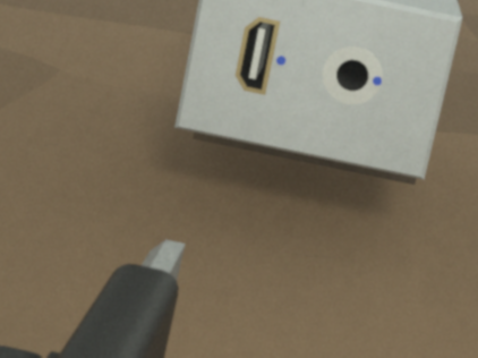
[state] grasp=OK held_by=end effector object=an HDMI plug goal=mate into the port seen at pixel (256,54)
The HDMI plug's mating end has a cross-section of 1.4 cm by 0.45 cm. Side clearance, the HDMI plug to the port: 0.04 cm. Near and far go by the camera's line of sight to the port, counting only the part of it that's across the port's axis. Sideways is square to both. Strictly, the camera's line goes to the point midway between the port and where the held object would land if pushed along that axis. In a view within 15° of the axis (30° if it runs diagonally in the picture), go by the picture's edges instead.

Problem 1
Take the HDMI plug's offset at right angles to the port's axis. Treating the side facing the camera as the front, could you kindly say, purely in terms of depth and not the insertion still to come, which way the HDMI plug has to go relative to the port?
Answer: Toward the front
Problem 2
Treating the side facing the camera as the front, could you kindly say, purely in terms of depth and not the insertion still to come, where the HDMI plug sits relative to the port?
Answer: Behind it
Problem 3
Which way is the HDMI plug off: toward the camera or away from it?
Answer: Away from the camera, 15.0 mm.
